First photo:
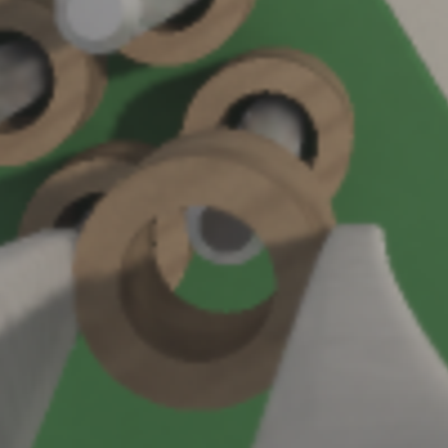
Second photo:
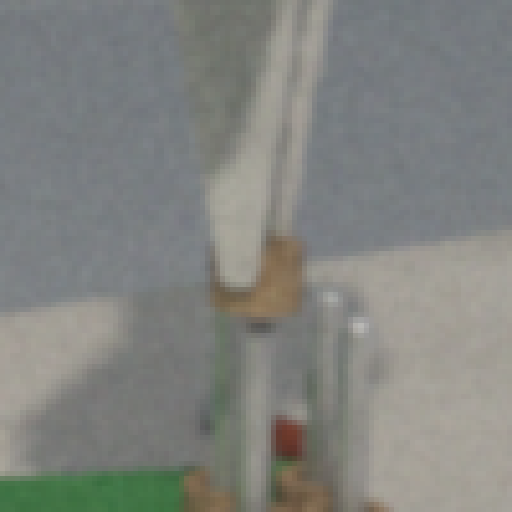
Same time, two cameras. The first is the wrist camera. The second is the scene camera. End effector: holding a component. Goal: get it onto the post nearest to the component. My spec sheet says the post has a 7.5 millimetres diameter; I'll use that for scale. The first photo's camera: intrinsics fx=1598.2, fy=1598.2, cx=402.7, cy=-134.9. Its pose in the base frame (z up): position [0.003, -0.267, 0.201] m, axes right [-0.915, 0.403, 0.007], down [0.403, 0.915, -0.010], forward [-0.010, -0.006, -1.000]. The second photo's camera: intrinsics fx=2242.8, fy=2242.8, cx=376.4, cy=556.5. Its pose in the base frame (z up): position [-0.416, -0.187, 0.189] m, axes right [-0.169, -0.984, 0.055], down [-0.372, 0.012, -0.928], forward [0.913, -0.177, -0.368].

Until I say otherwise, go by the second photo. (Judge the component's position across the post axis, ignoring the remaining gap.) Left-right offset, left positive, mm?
0.7 mm
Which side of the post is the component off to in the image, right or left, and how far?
Left, 0.7 mm
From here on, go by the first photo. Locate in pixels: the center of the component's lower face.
(223, 241)
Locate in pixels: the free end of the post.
(227, 225)
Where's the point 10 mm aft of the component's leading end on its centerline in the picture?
(204, 271)
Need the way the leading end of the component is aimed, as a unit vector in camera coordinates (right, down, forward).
[0.04, 0.00, 1.00]
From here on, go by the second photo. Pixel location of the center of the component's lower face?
(255, 307)
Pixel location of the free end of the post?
(258, 322)
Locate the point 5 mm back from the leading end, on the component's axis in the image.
(256, 283)
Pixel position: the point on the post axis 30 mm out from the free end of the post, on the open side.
(263, 178)
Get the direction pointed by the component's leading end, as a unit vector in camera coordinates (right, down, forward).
[-0.06, 0.94, 0.32]
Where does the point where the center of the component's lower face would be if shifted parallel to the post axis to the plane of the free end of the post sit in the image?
(255, 322)
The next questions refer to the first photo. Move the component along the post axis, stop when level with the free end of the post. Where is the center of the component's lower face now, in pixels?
(227, 233)
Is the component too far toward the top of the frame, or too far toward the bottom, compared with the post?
Too far toward the bottom
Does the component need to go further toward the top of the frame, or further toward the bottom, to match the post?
Further toward the top
